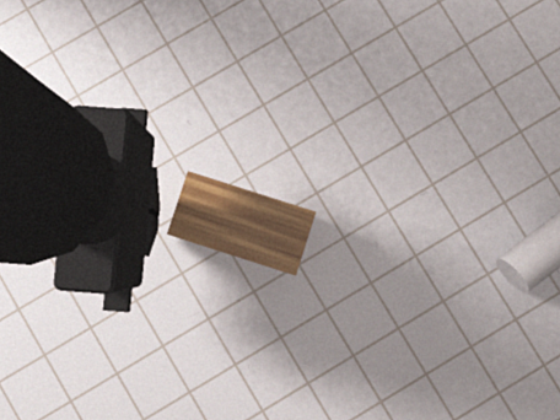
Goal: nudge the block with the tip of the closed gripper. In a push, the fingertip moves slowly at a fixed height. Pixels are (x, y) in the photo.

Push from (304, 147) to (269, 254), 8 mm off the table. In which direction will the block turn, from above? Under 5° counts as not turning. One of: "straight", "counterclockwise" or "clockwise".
clockwise
